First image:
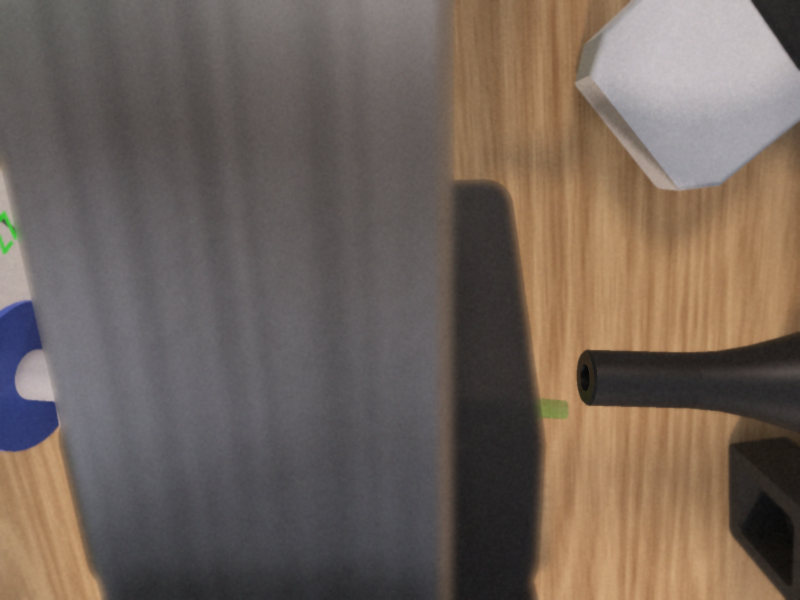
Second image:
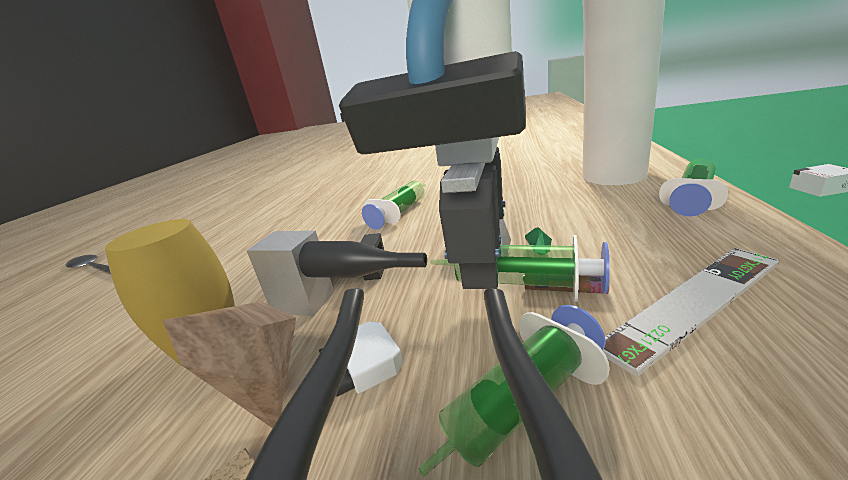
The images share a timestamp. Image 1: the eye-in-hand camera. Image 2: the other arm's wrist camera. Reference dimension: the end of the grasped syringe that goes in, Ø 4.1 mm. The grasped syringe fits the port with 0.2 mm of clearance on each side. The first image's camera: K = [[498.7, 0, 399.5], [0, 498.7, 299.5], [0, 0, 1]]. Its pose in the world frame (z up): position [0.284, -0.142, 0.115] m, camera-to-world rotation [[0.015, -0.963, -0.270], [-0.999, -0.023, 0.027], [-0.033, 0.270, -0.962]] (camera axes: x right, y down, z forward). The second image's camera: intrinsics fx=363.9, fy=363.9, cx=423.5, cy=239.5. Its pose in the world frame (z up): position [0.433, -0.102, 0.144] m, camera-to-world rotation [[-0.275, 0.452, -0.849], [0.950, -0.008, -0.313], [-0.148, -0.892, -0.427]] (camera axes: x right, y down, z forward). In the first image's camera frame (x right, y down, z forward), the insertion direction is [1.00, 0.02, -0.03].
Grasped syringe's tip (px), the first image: [565, 409]
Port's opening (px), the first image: [584, 377]
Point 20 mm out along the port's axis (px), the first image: [464, 374]
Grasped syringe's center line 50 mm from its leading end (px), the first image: [298, 391]
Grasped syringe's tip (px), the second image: [431, 261]
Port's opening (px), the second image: [425, 260]
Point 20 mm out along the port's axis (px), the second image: [457, 260]
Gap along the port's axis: 0.2 mm
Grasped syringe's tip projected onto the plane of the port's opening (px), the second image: [430, 261]
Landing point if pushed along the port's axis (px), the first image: [566, 409]

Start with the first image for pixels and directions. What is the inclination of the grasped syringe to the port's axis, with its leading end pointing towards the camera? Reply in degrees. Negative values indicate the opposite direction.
-1

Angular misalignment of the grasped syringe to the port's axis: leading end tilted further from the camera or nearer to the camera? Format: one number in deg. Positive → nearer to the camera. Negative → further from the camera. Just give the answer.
-1

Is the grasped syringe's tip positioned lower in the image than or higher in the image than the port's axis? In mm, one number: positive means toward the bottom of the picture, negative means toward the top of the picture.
5.7

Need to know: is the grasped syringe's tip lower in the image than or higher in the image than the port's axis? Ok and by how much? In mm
Lower, 5.7 mm

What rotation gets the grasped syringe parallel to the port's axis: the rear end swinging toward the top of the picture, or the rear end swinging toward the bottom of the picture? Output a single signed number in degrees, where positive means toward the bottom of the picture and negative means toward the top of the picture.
2

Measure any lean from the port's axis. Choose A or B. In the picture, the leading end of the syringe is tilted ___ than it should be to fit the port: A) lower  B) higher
A

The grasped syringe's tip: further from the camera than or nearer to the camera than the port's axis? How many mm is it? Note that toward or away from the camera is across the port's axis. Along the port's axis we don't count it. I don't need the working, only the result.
Further, 10.3 mm

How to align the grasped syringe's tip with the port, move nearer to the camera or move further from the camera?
Nearer

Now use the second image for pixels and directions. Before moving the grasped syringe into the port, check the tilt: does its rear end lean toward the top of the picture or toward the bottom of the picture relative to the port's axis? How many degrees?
Down, 1°

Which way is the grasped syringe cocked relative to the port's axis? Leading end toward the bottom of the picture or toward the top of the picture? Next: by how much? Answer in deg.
Up, 1°
